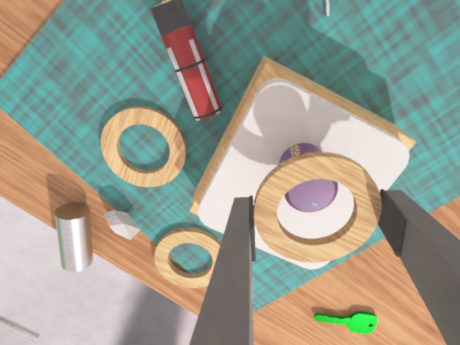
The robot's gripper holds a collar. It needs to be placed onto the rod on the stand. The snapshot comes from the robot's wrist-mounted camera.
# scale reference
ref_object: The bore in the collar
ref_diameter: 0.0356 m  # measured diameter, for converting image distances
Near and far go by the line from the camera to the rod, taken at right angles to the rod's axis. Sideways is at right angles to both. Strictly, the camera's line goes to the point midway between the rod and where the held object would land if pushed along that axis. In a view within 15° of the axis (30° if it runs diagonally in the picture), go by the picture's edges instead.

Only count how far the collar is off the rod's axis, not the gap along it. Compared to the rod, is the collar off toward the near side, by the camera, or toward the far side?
Toward the far side, 7 mm.
